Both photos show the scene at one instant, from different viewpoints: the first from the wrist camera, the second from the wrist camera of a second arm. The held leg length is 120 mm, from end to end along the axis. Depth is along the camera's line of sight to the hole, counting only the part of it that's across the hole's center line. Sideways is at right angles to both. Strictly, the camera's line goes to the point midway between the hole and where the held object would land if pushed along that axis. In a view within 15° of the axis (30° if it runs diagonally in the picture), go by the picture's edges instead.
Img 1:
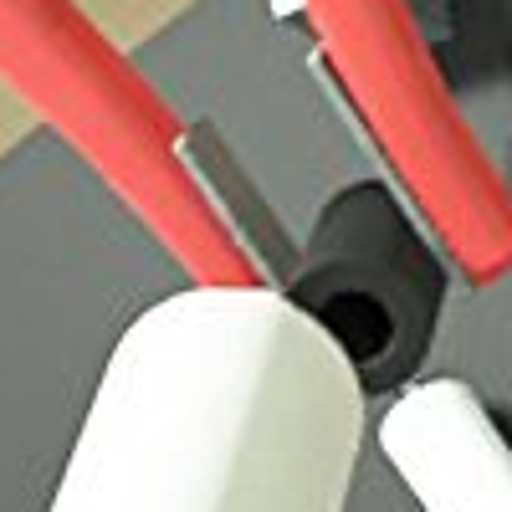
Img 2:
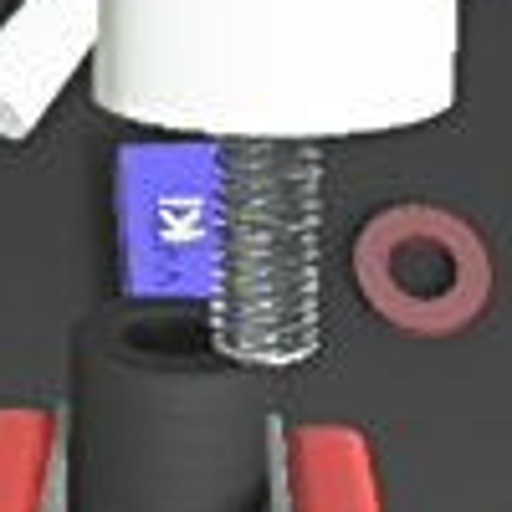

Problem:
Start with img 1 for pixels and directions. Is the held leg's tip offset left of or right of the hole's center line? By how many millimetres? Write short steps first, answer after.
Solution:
Tip at (263, 323), hole at (353, 329)
Gap along the axis ≈ 2.1 mm
Pushed straight in, it lands at (267, 315)
Its miss has a component of 84.3 px left
Scale that way ≈ 9.46 px/mm
Offset = 84.3 / 9.46 = 8.9 mm
So: 8.9 mm left

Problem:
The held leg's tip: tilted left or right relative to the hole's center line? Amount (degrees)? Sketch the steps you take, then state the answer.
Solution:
Tip at (263, 323)
30 mm back along its center line: (215, 464)
If it were straight, that would be at (198, 465)
The difference has a component of 15.8 px right
At about 10.99 px/mm, that's 15.8 / 10.99 = 1.4 mm
Its rear end leans asin(1.4 / 30) = 3° that way, so its tip points left
So: 3 degrees left

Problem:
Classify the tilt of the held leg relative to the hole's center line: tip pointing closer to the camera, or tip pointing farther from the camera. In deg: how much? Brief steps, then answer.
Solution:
If it were straight, the held leg would be seen about 28° from end-on
It's seen about 26° from end-on
Its rear end leans 28 - 26 = 2° closer to the camera, so its tip points farther from the camera
So: 2 degrees farther
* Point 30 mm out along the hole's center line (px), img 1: (301, 470)
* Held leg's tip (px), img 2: (263, 343)
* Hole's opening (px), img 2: (172, 330)
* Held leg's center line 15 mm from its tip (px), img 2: (267, 150)
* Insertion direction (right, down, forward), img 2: [-0.02, 0.93, 0.35]
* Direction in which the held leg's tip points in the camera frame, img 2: [0.02, 0.94, 0.33]
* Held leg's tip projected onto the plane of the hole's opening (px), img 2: (261, 368)
